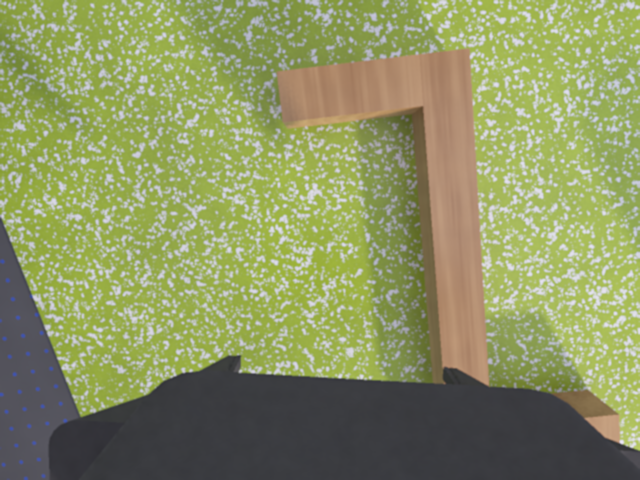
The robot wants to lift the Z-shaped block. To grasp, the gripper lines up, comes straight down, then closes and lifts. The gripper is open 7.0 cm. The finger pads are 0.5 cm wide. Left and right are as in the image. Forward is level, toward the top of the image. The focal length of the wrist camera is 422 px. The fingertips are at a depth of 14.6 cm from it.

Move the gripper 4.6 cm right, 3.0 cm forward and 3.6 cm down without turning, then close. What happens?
It's held firmly, and lifts cleanly.
